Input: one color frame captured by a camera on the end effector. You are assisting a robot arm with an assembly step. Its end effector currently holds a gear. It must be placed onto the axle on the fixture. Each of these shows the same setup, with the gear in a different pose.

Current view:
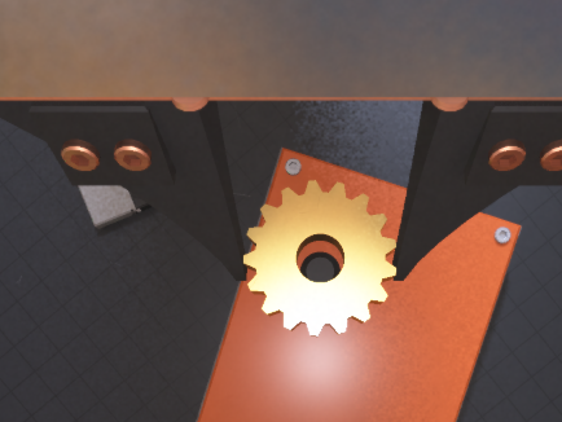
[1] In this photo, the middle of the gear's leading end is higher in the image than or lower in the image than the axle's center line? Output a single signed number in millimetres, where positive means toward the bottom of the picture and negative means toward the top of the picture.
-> -0.2
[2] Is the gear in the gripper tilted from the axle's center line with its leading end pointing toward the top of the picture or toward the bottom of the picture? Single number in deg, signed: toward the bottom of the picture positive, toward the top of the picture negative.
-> 0

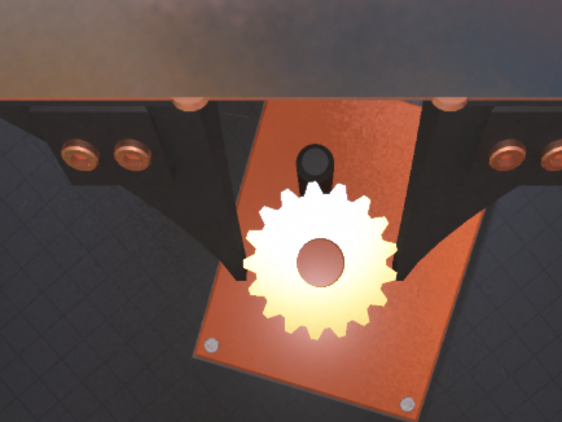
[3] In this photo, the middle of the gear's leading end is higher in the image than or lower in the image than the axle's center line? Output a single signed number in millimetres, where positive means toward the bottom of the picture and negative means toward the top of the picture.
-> 29.7
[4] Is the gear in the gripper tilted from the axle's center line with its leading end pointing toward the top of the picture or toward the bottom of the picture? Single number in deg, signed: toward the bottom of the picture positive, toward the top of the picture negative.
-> -6

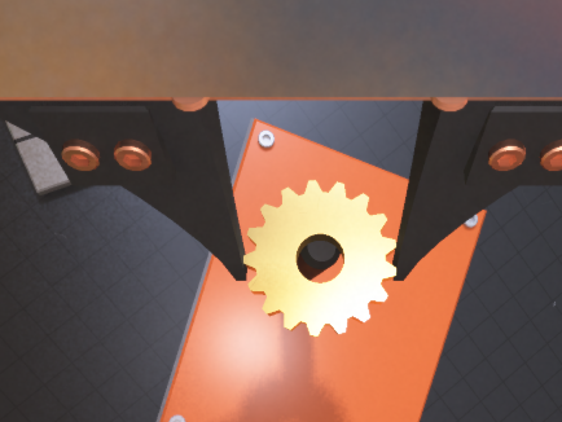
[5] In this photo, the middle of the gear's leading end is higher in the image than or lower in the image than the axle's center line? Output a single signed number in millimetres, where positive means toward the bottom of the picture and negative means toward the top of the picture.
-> 5.0
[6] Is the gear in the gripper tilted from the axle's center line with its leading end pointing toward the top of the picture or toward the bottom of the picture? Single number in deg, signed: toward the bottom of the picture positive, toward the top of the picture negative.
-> 1

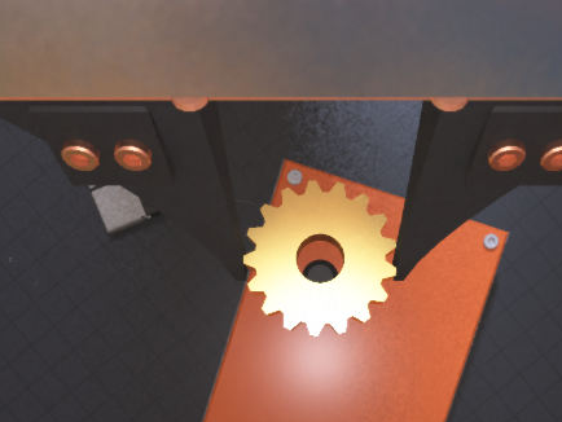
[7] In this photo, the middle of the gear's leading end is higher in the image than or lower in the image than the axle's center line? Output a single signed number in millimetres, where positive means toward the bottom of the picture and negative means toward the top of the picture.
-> -0.1
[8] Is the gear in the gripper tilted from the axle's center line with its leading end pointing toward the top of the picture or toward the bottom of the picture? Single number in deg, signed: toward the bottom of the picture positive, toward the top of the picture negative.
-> 0

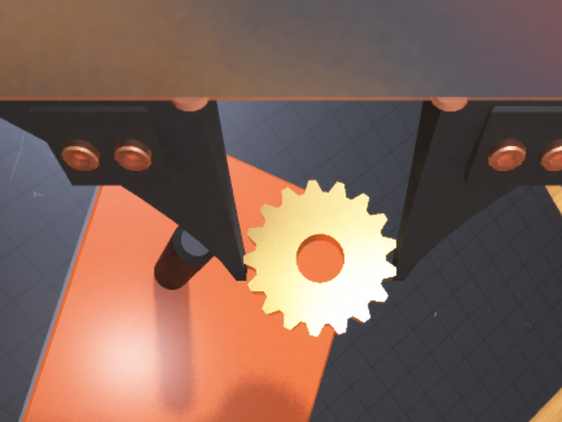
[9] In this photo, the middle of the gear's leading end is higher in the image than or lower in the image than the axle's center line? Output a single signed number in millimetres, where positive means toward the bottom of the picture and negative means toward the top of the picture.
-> 4.7

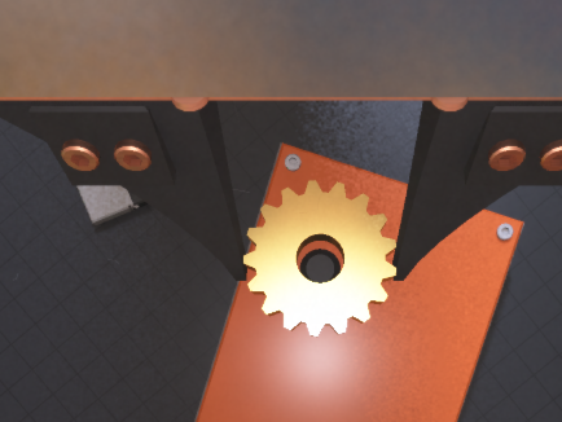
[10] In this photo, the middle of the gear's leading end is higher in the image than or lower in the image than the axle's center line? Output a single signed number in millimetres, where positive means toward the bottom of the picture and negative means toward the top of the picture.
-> 0.0
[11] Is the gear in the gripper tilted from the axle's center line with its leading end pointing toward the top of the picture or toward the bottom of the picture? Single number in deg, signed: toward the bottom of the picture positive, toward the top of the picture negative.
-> 0

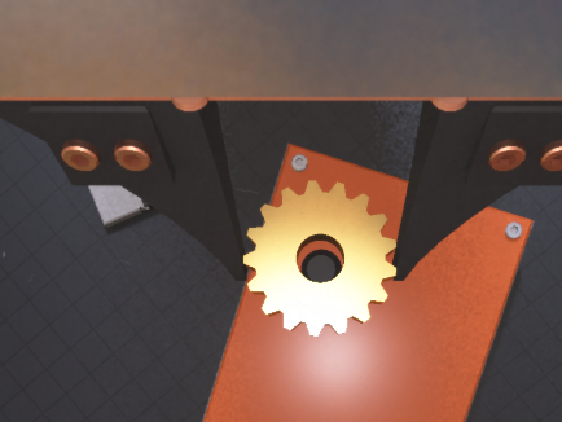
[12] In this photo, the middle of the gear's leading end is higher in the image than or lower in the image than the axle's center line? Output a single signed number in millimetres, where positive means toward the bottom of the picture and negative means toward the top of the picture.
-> -0.1
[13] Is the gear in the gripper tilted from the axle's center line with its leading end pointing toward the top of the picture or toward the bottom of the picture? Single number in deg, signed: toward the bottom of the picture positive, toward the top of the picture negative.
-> 0
